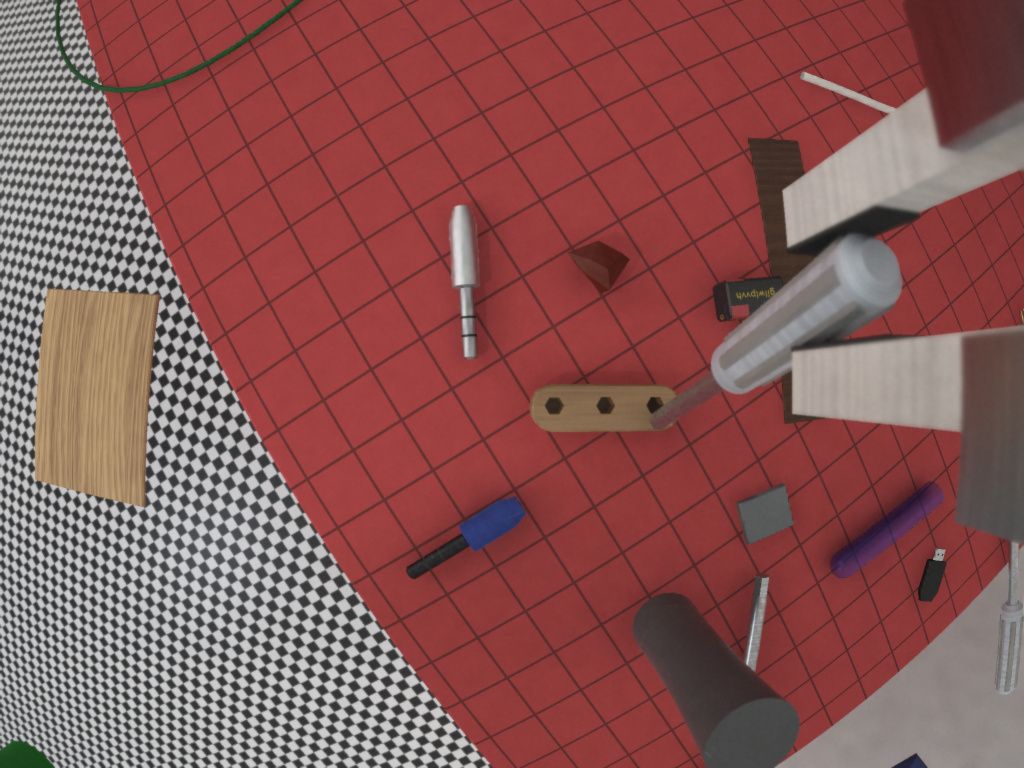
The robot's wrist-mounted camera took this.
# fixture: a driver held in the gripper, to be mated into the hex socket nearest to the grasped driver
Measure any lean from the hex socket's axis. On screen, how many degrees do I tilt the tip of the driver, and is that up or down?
15°, up
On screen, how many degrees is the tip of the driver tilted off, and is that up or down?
15°, down
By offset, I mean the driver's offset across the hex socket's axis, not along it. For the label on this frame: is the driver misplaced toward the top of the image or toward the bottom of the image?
Bottom
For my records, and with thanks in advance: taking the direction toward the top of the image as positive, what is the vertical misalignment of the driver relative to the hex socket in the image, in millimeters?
-6.2 mm
